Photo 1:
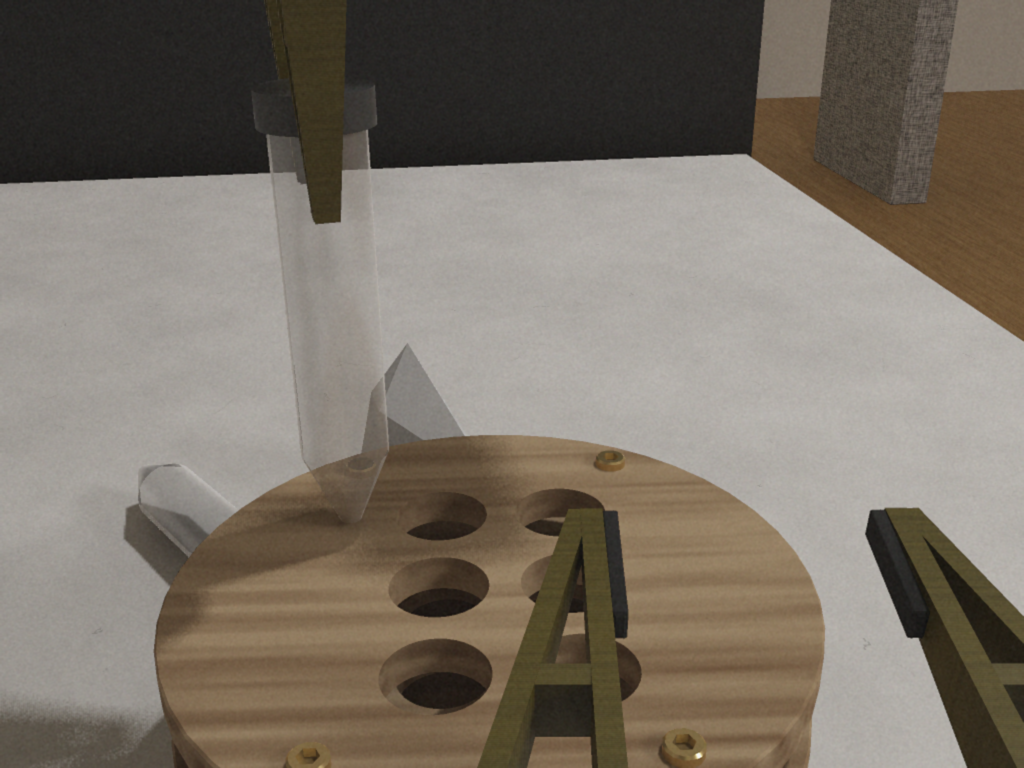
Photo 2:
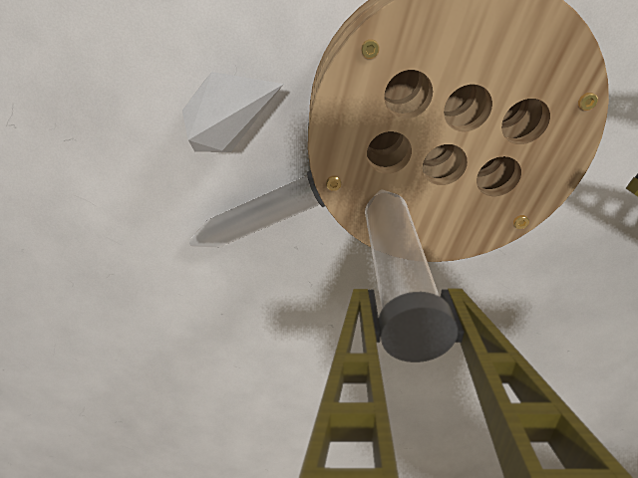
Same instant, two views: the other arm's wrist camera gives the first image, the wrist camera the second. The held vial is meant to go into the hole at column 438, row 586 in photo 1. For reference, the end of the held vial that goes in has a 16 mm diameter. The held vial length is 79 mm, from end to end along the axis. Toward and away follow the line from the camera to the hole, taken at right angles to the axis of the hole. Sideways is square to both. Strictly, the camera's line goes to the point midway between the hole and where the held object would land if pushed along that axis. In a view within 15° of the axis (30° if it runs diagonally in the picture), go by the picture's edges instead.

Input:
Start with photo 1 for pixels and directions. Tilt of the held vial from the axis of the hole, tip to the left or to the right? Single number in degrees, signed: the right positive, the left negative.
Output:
0

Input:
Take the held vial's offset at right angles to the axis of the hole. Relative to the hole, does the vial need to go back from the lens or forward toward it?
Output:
Forward toward the lens, 22 mm.

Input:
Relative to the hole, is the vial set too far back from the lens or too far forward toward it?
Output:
Too far back from the lens, 22 mm.

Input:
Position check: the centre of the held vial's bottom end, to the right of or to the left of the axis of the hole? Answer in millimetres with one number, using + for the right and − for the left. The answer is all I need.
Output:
-15
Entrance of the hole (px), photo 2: [444, 165]
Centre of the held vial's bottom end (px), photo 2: [381, 194]
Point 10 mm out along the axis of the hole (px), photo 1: [436, 536]
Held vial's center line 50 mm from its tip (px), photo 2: [400, 267]
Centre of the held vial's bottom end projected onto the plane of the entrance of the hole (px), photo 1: [351, 523]
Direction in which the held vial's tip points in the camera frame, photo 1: [0.01, 0.91, 0.42]
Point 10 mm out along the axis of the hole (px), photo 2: [451, 175]
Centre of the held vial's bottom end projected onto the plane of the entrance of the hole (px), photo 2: [381, 192]
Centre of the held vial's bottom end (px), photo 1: [351, 517]
